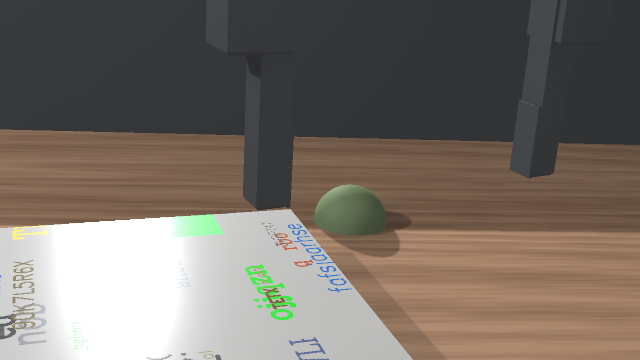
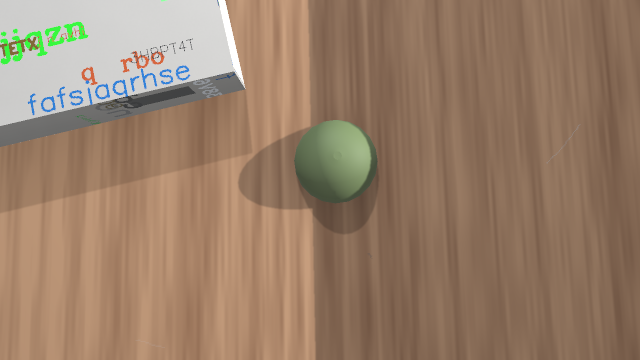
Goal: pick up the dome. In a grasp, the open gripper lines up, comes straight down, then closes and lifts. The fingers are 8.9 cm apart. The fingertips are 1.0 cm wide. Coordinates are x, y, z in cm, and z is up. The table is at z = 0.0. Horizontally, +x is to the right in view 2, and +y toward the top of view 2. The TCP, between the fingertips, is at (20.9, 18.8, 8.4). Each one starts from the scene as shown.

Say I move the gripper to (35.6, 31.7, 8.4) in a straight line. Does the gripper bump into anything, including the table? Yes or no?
No

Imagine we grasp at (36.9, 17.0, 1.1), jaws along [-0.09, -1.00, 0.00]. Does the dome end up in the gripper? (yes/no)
no

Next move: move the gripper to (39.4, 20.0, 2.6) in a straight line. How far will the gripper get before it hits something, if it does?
All the way

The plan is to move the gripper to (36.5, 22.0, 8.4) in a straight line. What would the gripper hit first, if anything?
Nothing
